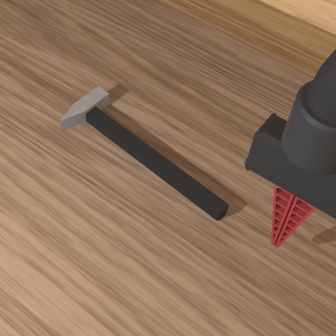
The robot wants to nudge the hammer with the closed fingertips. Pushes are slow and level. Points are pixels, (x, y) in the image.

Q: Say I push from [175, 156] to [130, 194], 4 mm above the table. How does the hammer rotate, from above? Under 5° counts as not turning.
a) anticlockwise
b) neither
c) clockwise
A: c
